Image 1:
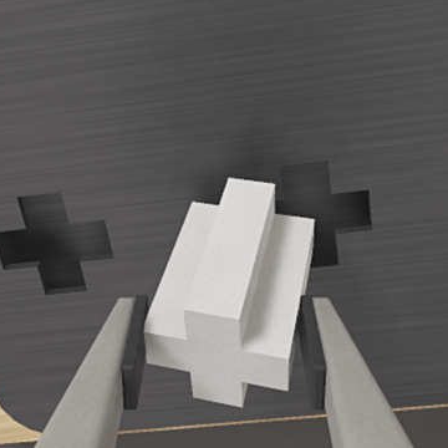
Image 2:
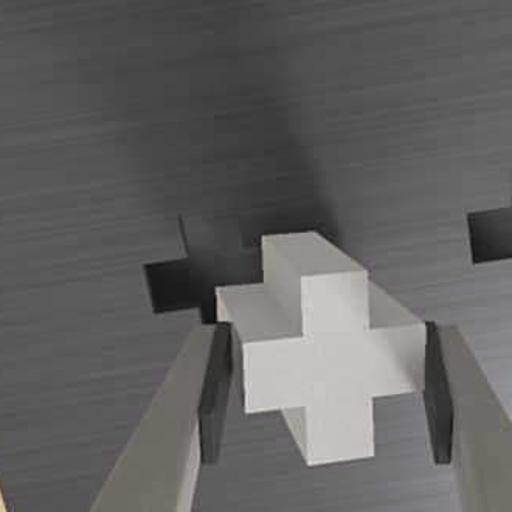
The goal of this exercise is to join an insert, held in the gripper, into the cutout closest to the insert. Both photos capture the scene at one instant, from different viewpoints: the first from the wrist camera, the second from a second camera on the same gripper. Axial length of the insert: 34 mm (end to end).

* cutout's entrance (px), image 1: [310, 216]
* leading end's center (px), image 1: [252, 226]
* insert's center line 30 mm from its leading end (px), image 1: [219, 342]
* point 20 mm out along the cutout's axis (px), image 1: [318, 267]
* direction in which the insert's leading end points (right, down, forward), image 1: [0.23, -0.58, 0.78]
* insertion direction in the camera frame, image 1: [0.04, -0.37, 0.93]
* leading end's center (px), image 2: [291, 307]
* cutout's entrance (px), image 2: [220, 278]
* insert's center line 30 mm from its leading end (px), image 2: [330, 358]
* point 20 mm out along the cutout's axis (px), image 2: [211, 335]
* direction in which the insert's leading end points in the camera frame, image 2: [-0.23, 0.00, 0.97]
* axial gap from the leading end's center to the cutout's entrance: 7.9 mm
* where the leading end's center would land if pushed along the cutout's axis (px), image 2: [291, 286]
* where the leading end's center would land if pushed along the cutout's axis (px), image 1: [252, 208]

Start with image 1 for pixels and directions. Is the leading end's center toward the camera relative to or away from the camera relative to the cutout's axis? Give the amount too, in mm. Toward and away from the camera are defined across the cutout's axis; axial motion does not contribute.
toward, 3.2 mm

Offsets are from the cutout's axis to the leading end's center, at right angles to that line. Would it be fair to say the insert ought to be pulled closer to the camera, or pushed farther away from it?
pushed

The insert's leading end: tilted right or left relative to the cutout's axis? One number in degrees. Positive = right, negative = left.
13

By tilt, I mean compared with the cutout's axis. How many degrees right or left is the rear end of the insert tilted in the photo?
13° left.

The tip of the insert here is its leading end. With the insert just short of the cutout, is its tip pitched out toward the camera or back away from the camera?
Out toward the camera

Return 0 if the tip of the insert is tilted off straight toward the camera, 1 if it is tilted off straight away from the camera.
0

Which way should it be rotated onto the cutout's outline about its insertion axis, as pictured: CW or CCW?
CCW

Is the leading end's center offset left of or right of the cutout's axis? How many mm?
left, 13.1 mm

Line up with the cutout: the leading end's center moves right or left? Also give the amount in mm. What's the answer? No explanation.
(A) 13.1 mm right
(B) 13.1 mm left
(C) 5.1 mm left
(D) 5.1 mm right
A

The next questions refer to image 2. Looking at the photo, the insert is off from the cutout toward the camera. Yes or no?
No

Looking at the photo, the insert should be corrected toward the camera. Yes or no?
Yes
